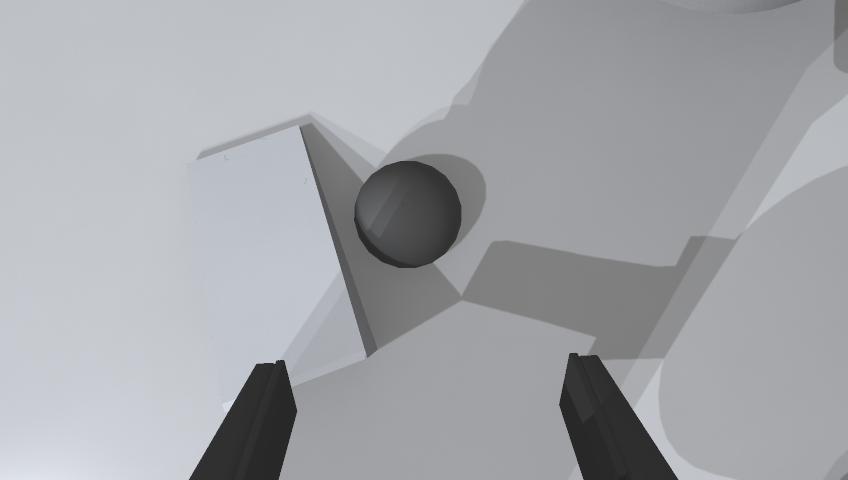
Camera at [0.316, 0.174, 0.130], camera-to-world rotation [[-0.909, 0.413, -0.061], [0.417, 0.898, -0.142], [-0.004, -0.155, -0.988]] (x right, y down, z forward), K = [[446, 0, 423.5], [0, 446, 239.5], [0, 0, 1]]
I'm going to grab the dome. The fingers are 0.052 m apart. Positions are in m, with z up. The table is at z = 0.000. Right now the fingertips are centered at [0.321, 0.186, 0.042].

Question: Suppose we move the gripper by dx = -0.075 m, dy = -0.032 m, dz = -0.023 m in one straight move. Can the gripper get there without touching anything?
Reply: Yes.

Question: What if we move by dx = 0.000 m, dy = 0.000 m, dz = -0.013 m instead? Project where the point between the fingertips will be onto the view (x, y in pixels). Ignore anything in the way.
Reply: [427, 372]

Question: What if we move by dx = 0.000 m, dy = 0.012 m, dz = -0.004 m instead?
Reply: [453, 436]

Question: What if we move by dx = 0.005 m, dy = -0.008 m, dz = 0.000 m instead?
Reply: [387, 354]
